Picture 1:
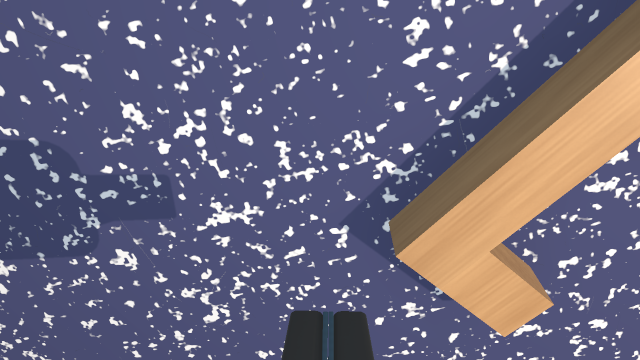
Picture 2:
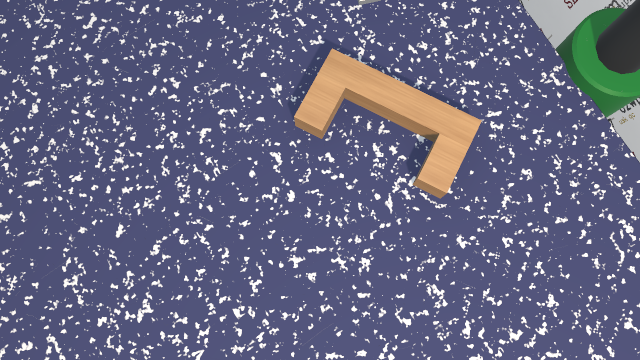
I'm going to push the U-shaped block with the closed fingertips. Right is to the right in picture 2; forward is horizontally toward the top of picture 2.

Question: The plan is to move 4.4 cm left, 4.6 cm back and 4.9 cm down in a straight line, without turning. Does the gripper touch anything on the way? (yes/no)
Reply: no
